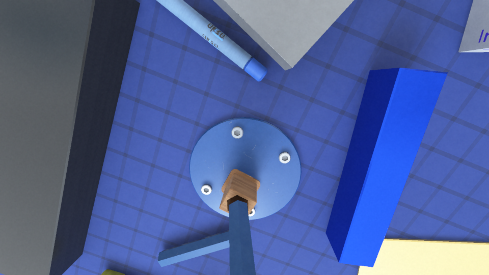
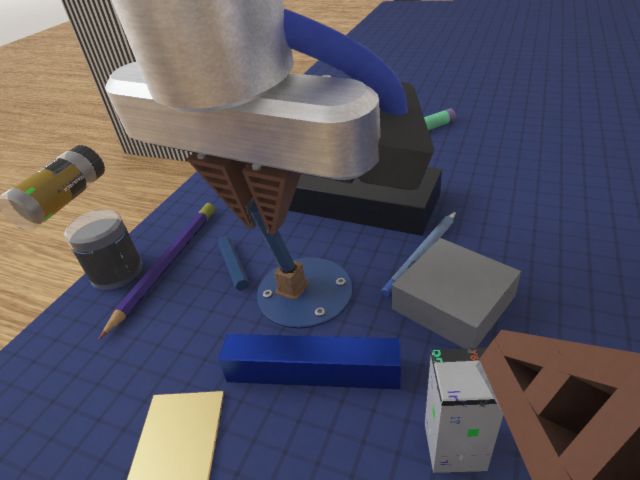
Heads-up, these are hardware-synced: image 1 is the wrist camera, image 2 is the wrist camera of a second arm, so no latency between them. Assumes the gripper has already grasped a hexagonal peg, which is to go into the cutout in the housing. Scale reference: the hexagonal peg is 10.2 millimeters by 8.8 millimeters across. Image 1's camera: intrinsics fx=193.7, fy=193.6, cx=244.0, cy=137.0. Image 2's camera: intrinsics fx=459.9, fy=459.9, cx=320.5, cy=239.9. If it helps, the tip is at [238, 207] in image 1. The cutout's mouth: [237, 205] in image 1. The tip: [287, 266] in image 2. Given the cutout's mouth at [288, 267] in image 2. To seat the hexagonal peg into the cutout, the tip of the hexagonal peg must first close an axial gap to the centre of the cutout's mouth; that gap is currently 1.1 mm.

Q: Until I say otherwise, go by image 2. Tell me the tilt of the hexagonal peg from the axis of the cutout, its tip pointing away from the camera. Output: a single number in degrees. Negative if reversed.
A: 6.5
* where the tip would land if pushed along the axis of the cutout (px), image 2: [288, 268]
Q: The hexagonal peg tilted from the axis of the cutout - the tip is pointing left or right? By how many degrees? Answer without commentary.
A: right, 11.1°
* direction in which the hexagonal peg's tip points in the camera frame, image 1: [-0.08, -0.44, 0.90]
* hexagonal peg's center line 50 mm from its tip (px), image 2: [260, 213]
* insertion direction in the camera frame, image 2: [0.10, 0.77, 0.63]
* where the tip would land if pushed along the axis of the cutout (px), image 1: [238, 206]
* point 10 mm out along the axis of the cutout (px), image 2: [286, 256]
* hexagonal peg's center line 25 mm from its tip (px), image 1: [241, 257]
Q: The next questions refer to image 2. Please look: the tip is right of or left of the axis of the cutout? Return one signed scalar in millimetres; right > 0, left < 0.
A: -0.3
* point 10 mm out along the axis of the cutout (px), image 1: [235, 219]
